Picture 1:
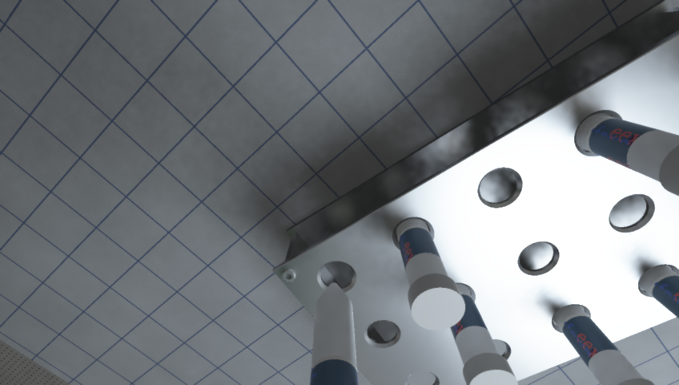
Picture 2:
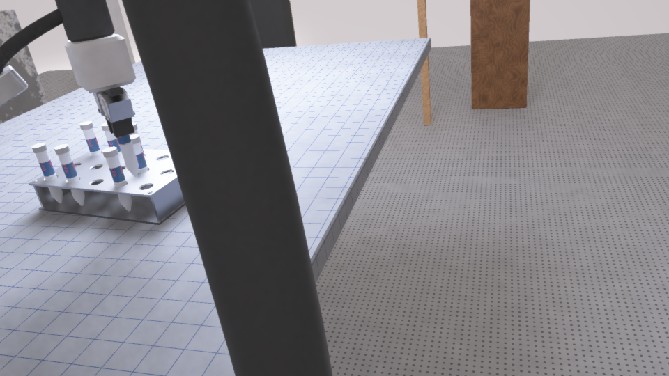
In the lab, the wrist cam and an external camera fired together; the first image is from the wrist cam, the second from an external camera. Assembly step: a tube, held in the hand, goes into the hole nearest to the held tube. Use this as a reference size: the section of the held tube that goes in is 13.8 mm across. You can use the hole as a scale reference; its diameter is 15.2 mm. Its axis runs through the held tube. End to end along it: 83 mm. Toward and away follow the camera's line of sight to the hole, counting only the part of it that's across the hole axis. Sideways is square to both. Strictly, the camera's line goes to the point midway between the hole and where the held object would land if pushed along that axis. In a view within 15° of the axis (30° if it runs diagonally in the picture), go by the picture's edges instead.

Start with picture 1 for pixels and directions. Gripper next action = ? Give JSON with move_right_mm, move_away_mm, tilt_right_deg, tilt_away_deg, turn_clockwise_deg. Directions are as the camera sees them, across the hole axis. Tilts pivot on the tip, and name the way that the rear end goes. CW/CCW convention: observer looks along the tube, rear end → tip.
{"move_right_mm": 1.0, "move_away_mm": 7.9, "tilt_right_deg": -3, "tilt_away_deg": 0, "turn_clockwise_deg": 0}
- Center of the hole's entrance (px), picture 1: (336, 277)
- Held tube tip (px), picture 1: (333, 286)
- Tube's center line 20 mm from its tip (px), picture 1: (333, 321)
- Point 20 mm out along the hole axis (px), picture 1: (335, 307)
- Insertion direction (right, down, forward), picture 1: [0.03, -0.38, 0.92]
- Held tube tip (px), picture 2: (135, 176)
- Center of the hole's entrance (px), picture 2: (146, 186)
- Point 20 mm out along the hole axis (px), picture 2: (141, 171)
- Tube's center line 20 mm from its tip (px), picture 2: (130, 160)
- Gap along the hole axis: 16.6 mm
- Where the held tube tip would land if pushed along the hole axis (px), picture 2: (139, 188)
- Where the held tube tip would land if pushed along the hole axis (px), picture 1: (335, 262)
